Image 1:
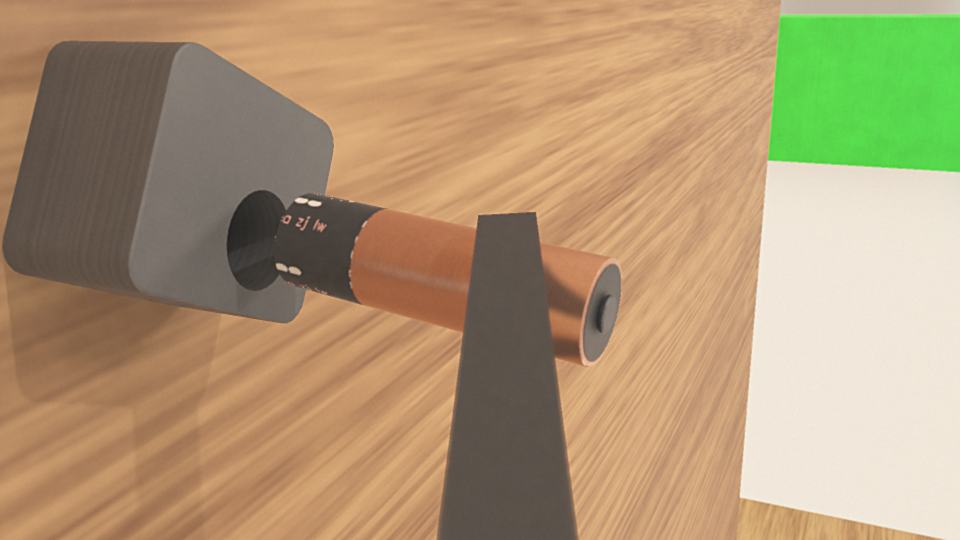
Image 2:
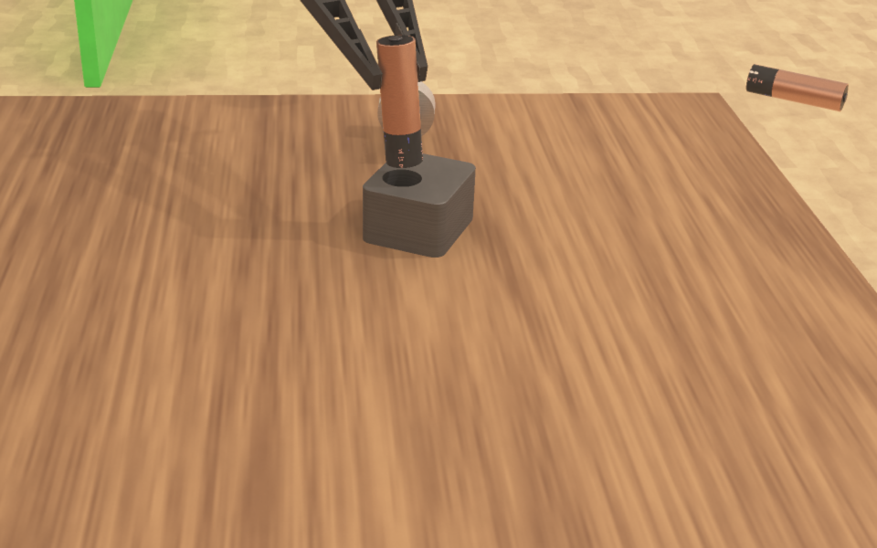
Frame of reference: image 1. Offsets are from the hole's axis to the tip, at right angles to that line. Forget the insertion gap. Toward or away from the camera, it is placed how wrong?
Too far away from the camera

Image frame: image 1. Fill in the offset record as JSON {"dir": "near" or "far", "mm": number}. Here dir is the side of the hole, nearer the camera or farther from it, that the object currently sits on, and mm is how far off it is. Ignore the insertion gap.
{"dir": "far", "mm": 1}

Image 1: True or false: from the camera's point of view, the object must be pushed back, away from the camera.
False

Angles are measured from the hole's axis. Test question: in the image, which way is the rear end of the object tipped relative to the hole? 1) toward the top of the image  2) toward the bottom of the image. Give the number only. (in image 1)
2

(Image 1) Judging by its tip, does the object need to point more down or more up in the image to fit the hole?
down

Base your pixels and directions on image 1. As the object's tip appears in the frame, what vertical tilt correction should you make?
Tip tilted down

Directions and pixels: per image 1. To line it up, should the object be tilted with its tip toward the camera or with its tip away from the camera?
Tilt it 2° with its tip toward the camera.

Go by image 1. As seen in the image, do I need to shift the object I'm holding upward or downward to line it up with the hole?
downward

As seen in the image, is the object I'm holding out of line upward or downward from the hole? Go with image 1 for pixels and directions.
upward

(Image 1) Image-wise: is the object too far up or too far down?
Too far up
